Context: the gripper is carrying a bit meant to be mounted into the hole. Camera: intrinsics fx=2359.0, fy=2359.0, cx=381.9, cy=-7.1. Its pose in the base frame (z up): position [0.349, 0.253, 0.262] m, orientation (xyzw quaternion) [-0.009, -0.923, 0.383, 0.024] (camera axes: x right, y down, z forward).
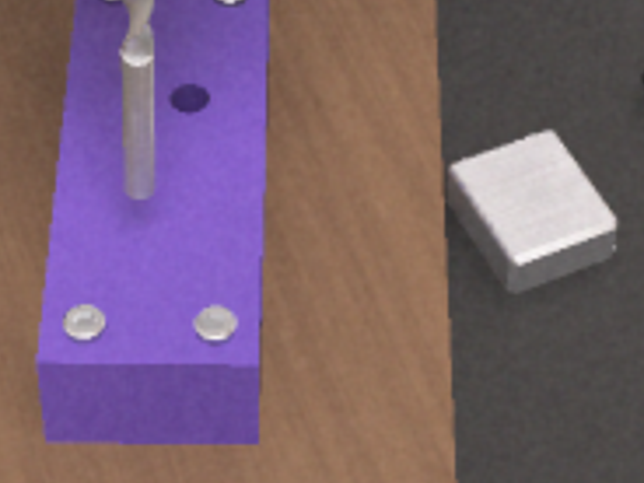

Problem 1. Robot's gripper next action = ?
Swing the bit's top 6° to the far side, pivoting on its leading end. Move the bit 0.70 cm right and 2.59 cm to the far side. Then push it straight in.
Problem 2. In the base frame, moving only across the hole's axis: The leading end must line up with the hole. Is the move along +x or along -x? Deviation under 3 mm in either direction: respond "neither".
-x
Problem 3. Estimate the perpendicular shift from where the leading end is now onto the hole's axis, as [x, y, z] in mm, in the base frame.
[-5.4, -26.3, 0.0]
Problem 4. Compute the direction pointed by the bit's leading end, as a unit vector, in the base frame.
[0.03, -0.10, -0.99]
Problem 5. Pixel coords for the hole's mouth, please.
x=189, y=98
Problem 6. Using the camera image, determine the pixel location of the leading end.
x=139, y=189
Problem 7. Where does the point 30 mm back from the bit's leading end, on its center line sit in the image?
x=137, y=42
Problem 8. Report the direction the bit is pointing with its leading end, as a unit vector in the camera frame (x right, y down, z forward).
[-0.07, 0.63, 0.77]
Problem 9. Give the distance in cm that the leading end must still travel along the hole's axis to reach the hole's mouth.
1.18 cm
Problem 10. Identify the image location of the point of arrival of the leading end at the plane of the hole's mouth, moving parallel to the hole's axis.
x=142, y=248
